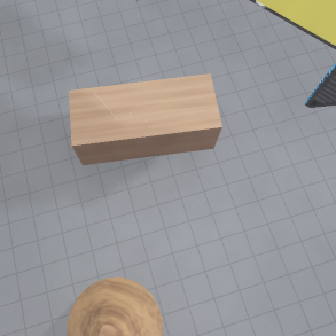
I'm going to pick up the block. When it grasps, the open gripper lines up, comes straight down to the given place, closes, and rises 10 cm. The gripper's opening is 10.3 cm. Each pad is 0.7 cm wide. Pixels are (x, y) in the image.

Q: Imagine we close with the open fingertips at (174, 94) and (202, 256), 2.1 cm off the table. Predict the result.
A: A finger hits the block on the way in.
